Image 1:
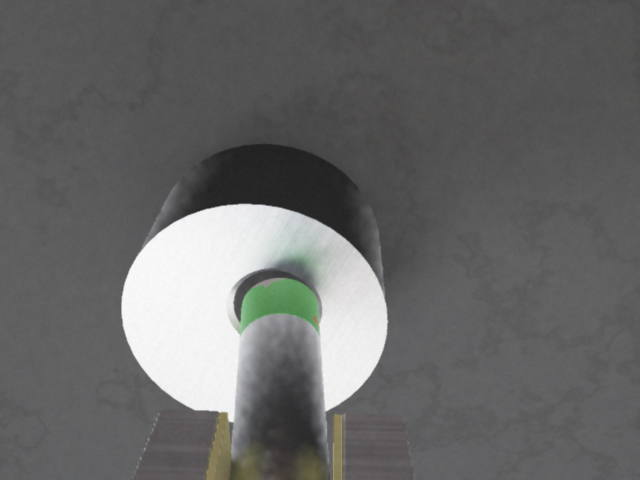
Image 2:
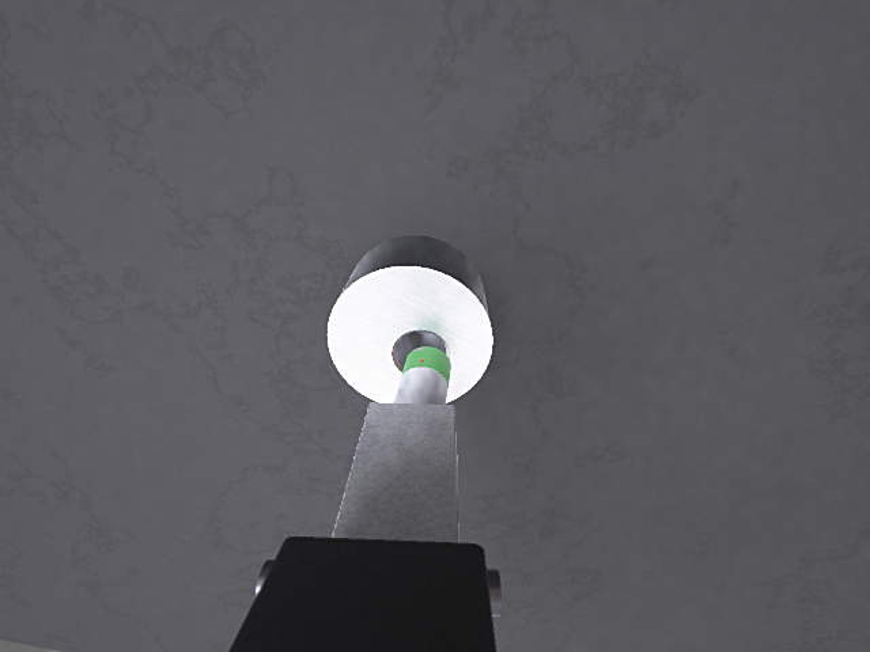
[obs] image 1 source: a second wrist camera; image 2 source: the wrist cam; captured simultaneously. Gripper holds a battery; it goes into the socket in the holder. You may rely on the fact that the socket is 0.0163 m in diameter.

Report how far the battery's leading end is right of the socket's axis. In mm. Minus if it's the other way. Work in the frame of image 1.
+1.0
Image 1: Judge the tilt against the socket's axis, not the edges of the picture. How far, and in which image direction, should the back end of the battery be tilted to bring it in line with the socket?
5° to the left
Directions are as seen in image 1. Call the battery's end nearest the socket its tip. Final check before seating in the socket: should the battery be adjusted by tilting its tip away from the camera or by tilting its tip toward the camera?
It should be adjusted by tilting its tip 5° away from the camera.
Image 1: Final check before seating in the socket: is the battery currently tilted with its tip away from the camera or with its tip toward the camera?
It is tilted with its tip 5° toward the camera.
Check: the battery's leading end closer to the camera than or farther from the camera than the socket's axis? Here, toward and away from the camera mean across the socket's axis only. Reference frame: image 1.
Closer
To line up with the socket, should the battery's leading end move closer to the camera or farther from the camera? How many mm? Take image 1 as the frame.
2.8 mm farther
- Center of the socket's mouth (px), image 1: (274, 309)
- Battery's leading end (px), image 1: (280, 307)
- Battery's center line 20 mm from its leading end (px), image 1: (280, 384)
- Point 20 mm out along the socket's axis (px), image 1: (264, 376)
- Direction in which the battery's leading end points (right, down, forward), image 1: [-0.04, -0.55, 0.83]
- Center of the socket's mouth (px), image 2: (420, 355)
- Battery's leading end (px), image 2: (428, 364)
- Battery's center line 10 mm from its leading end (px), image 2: (424, 385)
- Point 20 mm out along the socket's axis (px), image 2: (416, 393)
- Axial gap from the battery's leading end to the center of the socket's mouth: 3.1 mm
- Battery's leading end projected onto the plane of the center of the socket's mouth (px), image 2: (429, 359)
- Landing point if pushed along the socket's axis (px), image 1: (281, 298)
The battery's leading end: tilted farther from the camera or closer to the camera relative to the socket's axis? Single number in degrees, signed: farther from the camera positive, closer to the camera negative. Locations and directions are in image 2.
-5
